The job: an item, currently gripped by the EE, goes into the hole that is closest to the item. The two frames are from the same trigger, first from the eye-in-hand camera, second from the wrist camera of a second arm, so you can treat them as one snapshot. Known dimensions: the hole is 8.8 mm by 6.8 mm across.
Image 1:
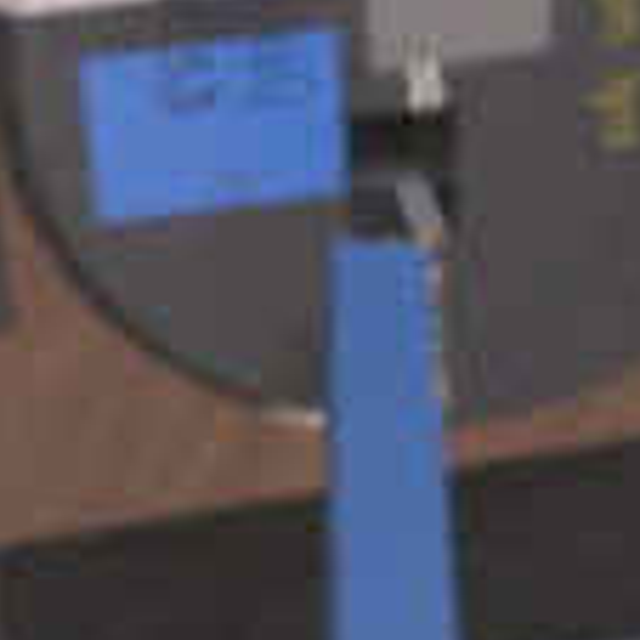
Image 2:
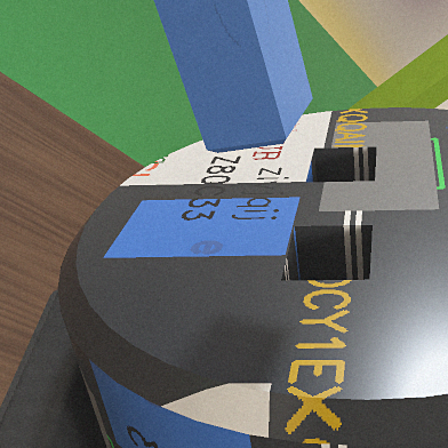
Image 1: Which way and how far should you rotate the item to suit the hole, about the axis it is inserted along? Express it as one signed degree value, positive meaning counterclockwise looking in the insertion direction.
+8°

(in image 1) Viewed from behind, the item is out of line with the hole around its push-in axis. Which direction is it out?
Clockwise

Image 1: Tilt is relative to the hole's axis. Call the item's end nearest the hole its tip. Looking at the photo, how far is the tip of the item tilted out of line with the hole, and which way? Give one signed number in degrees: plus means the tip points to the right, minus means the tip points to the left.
9°

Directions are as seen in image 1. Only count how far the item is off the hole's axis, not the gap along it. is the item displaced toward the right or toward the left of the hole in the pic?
toward the left

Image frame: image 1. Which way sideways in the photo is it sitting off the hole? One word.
left
